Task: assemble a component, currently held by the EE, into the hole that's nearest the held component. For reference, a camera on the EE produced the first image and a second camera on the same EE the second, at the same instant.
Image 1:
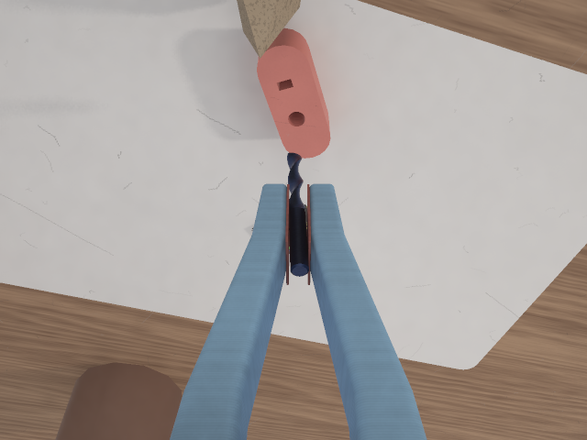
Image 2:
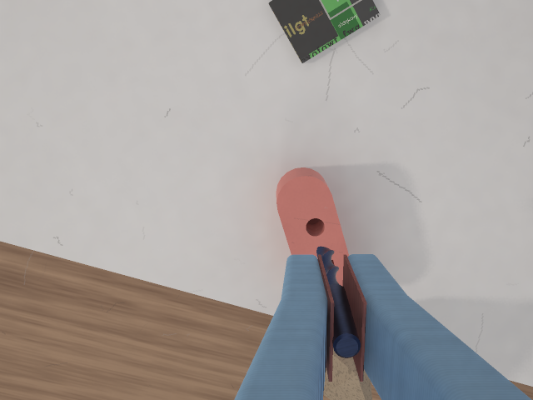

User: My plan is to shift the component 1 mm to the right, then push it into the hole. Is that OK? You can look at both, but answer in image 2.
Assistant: No. That move goes the wrong way. Move the component 1 mm to the left. Then slide it straight in.
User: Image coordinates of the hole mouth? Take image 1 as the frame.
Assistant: [296, 119]
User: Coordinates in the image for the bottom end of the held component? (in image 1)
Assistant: [294, 155]
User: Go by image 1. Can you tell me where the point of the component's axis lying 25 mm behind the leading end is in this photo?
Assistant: [296, 199]
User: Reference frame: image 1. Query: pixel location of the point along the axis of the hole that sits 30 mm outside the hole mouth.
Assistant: [296, 161]
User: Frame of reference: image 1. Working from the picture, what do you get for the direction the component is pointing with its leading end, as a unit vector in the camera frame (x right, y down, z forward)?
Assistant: [-0.03, -0.67, 0.74]
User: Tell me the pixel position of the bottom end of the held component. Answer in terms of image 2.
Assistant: [325, 250]
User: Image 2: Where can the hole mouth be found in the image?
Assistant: [315, 227]
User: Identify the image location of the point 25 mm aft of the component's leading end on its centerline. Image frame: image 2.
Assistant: [332, 282]
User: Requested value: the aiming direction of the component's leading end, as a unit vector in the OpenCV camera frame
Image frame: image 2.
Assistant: [0.03, -0.23, 0.97]
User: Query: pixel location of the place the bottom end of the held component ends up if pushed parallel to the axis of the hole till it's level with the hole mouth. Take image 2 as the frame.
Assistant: [317, 226]
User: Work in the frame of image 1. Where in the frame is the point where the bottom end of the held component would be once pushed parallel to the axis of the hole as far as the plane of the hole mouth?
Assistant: [294, 120]
